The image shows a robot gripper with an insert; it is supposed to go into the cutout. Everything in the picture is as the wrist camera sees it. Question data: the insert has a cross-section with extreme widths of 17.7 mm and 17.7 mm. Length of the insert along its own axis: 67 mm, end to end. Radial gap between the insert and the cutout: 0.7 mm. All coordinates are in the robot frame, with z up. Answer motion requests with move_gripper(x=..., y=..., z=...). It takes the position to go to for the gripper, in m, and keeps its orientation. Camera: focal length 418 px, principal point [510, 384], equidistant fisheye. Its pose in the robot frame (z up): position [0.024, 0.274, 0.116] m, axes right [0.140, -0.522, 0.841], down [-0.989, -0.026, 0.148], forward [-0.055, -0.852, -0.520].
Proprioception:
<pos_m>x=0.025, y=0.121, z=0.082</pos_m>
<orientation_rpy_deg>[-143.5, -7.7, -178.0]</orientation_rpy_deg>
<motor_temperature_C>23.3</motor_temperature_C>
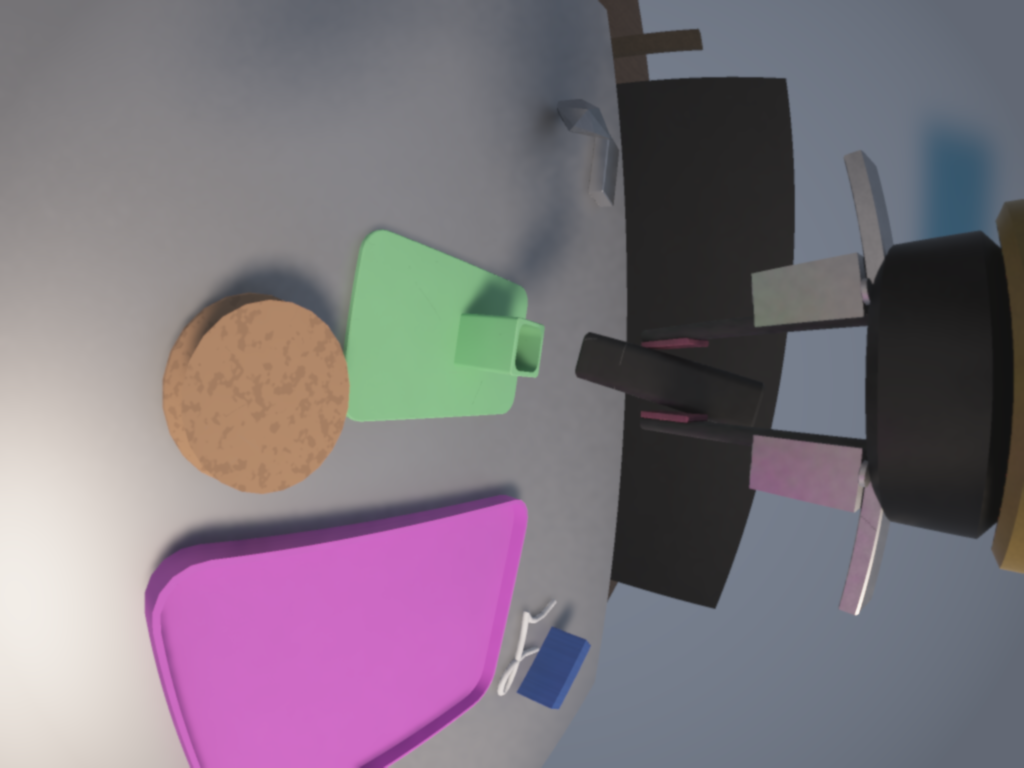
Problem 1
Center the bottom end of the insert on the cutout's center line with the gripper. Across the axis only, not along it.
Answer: move_gripper(x=0.025, y=0.122, z=0.082)
